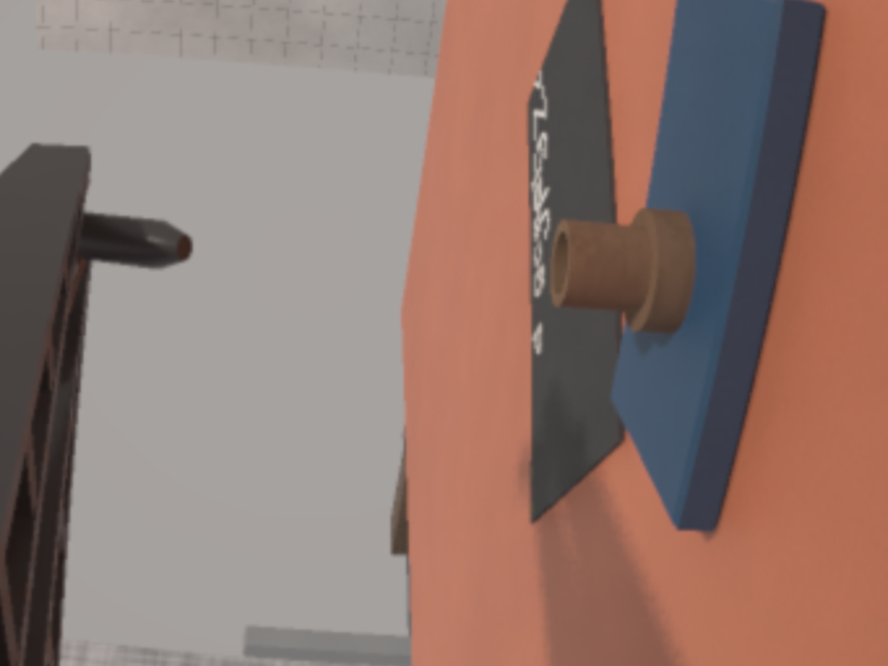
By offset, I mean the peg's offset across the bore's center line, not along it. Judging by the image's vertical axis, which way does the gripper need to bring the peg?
Up

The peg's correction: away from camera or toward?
Toward the camera.

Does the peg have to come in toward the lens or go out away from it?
in

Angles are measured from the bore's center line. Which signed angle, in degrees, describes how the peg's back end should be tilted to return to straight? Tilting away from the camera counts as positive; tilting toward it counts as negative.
-30°

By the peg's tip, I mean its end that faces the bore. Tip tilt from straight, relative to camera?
30° toward the camera.

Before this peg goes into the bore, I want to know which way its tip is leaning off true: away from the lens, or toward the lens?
Toward the lens

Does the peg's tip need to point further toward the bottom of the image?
No

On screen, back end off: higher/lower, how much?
Higher, 2°

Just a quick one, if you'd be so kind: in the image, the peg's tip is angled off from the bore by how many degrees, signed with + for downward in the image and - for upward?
+2°
